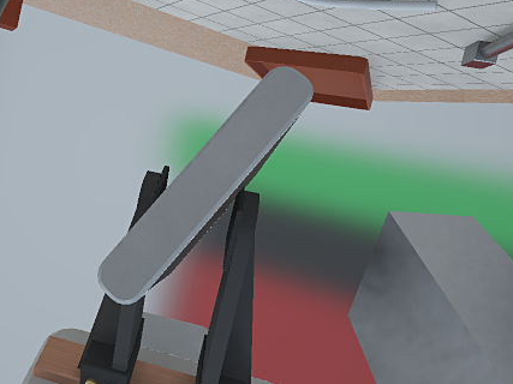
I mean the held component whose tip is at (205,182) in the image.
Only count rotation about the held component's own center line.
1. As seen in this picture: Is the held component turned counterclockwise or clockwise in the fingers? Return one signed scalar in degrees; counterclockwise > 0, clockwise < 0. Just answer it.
-29
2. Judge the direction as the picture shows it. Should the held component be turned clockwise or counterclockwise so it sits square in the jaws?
Counterclockwise
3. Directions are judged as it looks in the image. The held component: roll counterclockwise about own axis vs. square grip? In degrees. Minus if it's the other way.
-29
